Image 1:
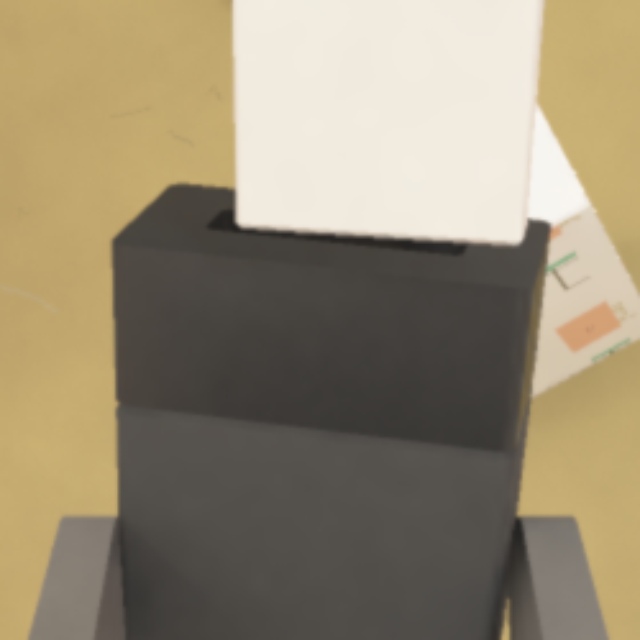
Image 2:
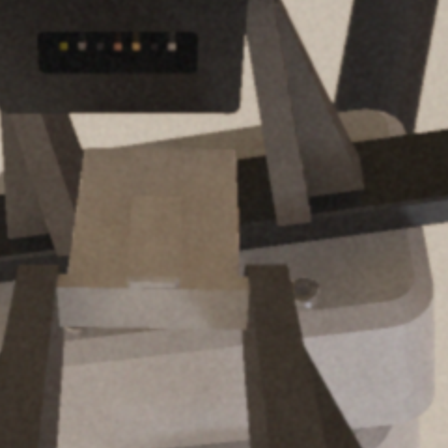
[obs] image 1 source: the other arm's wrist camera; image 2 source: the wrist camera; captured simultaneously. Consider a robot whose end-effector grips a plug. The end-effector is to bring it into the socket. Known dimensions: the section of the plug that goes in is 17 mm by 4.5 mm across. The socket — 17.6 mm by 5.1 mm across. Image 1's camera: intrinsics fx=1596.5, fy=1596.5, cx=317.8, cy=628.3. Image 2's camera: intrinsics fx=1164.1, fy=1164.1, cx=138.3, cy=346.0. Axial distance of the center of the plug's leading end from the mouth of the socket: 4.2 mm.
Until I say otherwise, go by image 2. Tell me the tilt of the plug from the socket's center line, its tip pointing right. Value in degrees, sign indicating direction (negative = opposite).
2
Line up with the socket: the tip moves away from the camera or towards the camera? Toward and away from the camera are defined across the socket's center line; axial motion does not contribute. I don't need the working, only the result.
towards
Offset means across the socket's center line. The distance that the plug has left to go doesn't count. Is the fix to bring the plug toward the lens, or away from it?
Toward the lens, 11.6 mm.
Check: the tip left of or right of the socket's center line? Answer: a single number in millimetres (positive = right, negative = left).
4.8
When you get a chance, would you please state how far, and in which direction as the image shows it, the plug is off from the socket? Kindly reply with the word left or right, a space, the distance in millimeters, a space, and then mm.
right 4.8 mm
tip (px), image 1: [382, 226]
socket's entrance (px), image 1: [338, 231]
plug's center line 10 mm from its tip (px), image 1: [387, 52]
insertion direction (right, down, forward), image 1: [-0.04, 0.86, 0.52]
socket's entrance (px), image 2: [117, 52]
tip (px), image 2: [159, 163]
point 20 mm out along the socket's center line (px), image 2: [113, 152]
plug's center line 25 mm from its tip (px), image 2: [152, 305]
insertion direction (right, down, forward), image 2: [0.01, -0.67, 0.74]
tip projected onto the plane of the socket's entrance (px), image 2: [159, 143]
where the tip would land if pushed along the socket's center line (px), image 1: [378, 294]
